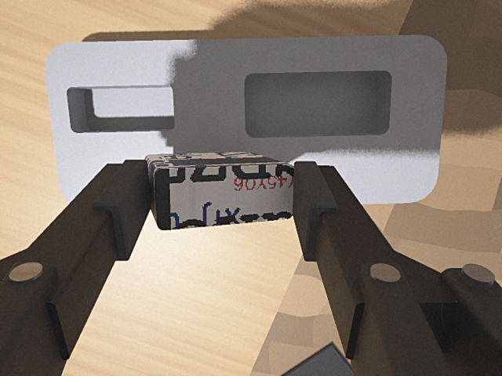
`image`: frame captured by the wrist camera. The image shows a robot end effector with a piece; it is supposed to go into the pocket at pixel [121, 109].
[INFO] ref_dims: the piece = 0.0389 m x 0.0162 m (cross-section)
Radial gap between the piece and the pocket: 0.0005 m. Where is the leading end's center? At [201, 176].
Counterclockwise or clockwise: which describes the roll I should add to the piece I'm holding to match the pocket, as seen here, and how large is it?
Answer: Counterclockwise, 2°.
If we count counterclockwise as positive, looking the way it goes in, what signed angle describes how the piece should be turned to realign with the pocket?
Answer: 2°
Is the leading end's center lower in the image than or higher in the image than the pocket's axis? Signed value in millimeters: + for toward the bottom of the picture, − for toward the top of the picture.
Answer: 23
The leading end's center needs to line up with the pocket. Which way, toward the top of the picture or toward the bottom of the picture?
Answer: Up
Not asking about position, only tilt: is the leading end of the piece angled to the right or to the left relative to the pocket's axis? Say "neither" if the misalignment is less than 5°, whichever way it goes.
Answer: Left
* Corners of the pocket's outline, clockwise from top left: [65, 87], [172, 84], [175, 130], [71, 133]
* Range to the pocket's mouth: 15.1 cm
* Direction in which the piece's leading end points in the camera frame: [-0.33, -0.19, 0.92]
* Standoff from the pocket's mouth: 16 mm
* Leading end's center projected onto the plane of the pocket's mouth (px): [205, 169]
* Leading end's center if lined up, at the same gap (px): [106, 109]
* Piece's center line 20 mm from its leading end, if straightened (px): [195, 187]
